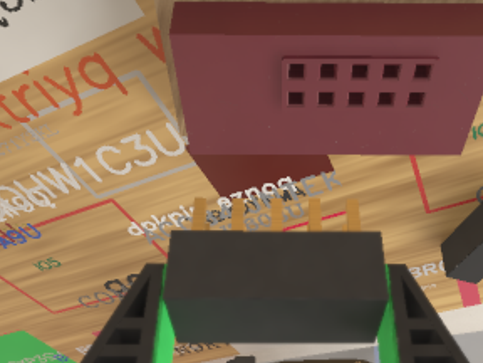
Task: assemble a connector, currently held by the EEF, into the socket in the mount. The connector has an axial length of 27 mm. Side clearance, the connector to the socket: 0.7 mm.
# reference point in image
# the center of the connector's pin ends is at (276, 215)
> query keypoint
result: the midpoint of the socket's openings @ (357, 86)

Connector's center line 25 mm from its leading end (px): (276, 312)
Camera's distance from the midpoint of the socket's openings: 16.0 cm
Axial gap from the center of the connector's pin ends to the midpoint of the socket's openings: 44.6 mm
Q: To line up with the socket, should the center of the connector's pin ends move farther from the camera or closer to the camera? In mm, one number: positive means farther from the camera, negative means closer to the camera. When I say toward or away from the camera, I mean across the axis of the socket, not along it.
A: 3.0
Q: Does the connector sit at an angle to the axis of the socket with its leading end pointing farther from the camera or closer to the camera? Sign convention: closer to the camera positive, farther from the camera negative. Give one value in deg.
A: 0.0
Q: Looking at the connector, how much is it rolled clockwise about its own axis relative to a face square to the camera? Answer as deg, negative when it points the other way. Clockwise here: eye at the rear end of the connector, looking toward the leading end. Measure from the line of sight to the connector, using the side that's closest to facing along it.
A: 0.0
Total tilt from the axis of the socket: 0.0 deg
